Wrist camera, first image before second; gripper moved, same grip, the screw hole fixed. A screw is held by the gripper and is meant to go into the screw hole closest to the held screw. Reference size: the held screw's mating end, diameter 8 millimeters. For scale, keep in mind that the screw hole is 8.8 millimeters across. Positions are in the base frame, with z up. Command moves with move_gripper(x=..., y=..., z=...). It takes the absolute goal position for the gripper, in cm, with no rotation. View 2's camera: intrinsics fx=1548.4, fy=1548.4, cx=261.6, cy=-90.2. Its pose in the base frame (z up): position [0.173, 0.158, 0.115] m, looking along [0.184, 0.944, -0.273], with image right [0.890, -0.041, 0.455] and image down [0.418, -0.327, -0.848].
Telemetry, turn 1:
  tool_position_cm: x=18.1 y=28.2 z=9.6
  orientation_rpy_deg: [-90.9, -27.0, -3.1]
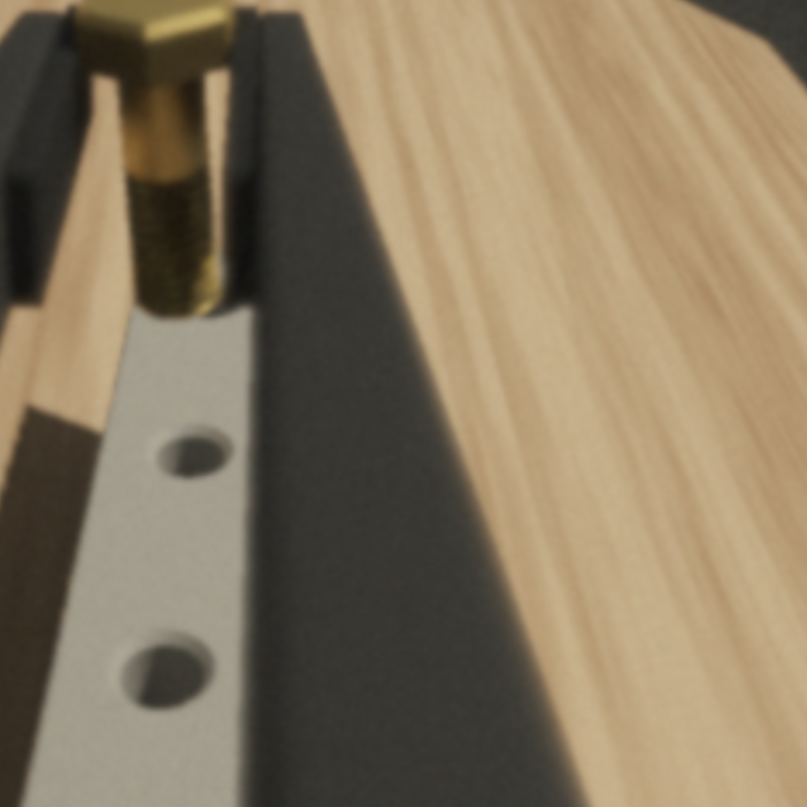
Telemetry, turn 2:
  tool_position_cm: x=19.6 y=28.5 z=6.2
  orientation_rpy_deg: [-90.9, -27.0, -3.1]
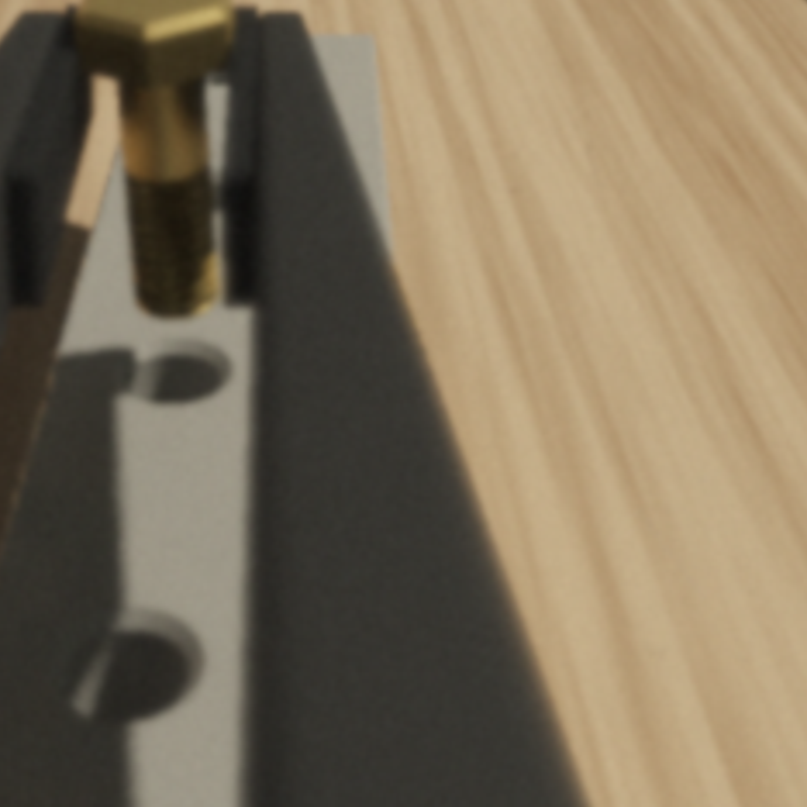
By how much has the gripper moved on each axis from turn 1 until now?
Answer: x=1.5 y=0.3 z=-3.4

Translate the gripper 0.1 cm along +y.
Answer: move_gripper(x=19.6, y=28.6, z=6.2)

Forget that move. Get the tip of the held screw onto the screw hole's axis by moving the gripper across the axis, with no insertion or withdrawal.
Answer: move_gripper(x=19.6, y=28.4, z=6.2)
